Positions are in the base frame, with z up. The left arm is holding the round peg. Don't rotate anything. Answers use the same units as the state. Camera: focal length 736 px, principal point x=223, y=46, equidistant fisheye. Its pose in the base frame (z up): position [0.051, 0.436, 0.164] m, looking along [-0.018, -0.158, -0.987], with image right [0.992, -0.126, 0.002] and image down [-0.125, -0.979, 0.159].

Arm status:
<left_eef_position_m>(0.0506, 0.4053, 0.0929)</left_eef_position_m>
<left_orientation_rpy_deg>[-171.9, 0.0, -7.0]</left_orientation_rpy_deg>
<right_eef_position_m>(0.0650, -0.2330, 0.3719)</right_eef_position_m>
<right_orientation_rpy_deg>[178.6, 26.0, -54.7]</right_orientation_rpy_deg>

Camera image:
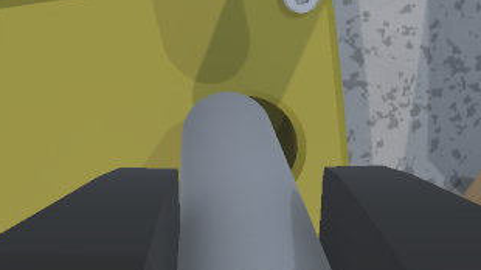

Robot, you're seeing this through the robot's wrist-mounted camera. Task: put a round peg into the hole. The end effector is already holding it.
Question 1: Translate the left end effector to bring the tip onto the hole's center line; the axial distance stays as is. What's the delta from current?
(0.0025, -0.0052, 0.0000)
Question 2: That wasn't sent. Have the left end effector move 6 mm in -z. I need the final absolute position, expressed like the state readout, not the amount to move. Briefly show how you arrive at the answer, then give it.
Now at (0.0506, 0.4053, 0.0929)
Move by (0.0000, 0.0000, -0.0060)
x: 0.0506 + 0.0000 = 0.0506
y: 0.4053 + 0.0000 = 0.4053
z: 0.0929 - 0.0060 = 0.0869
Answer: (0.0506, 0.4053, 0.0869)
